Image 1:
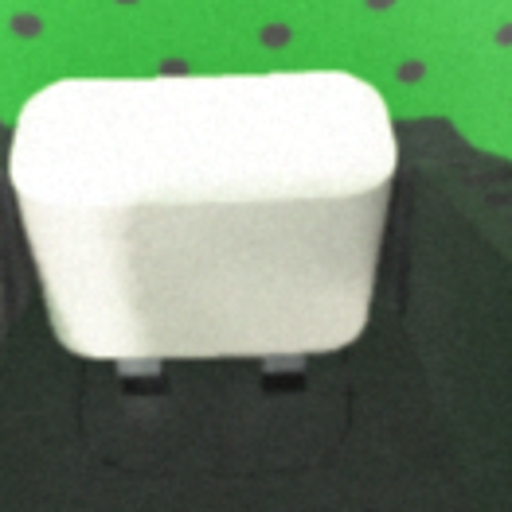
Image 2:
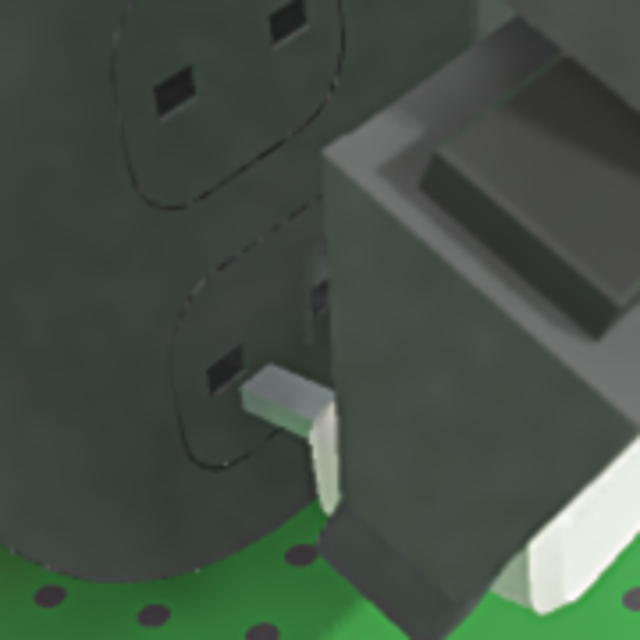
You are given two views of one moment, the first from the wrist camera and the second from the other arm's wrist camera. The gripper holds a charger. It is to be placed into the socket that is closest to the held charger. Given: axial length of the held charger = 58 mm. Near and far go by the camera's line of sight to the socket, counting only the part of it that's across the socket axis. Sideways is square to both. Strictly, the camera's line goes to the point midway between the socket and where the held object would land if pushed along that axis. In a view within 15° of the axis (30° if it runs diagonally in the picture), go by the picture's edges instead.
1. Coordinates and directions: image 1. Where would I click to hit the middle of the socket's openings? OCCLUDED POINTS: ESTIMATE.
(214, 381)
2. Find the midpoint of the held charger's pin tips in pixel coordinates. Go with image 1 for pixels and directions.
(211, 364)
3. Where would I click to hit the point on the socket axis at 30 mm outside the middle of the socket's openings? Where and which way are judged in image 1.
(215, 283)
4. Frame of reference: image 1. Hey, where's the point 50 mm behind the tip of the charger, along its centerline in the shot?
(203, 164)
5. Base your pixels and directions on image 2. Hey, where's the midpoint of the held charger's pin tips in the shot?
(304, 344)
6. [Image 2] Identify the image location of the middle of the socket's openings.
(278, 331)
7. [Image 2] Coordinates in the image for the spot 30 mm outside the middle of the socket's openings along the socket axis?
(440, 402)
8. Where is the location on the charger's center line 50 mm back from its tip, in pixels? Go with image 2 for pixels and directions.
(595, 464)
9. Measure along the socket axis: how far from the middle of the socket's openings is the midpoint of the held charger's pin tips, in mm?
5 mm
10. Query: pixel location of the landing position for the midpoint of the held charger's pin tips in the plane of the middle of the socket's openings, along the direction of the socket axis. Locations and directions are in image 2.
(281, 334)
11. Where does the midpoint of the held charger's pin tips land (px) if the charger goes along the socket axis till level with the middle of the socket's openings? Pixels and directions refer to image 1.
(211, 377)
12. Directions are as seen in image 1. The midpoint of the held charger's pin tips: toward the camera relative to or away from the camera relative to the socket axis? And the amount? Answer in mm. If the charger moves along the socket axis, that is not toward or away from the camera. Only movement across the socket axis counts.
away, 1 mm
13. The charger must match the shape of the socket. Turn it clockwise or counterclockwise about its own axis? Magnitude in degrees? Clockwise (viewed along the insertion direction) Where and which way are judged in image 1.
0.0°
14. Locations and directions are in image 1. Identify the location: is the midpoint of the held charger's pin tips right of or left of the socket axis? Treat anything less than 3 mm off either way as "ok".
ok
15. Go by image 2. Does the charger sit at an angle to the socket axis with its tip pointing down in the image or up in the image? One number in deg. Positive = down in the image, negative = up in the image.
0.8
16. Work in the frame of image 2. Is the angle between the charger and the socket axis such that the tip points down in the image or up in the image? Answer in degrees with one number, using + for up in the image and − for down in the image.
-0.8
